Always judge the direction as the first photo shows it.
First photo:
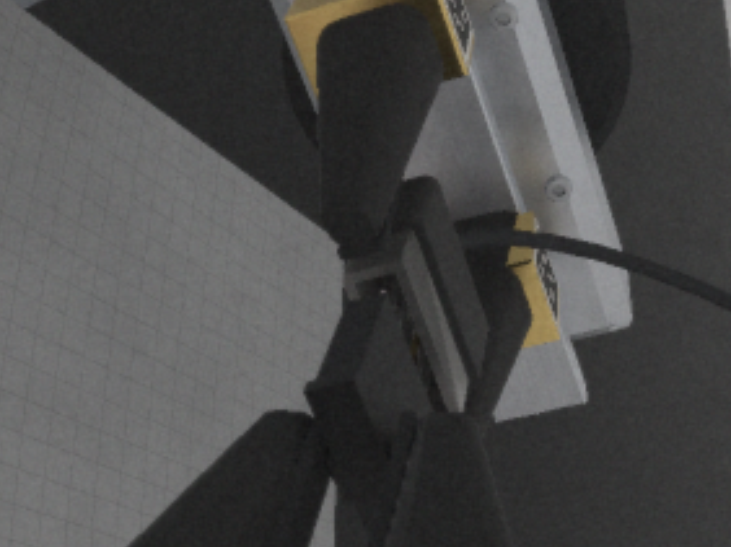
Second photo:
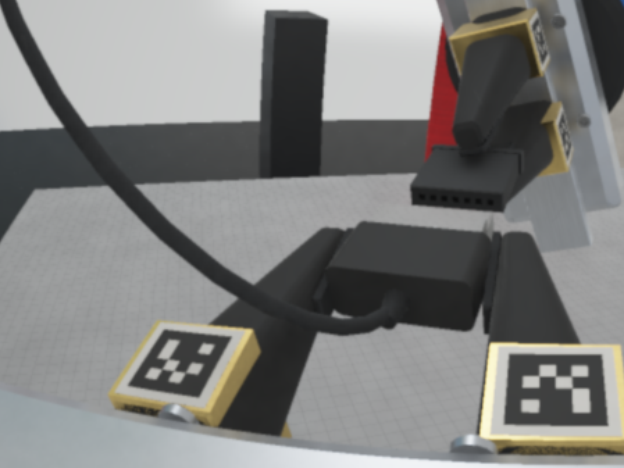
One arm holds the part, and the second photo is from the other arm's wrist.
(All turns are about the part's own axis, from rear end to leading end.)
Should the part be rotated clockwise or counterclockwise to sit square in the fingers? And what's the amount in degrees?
15° clockwise
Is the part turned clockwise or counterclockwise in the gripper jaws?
counterclockwise
